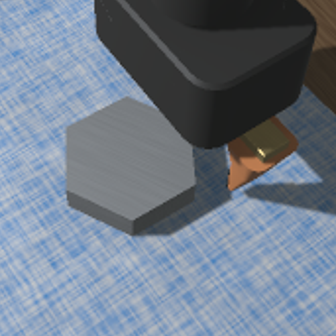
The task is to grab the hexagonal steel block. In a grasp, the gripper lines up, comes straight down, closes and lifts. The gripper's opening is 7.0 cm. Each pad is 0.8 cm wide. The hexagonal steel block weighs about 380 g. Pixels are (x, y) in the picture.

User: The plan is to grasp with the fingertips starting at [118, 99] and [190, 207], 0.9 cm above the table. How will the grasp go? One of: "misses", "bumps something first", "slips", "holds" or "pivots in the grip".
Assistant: holds
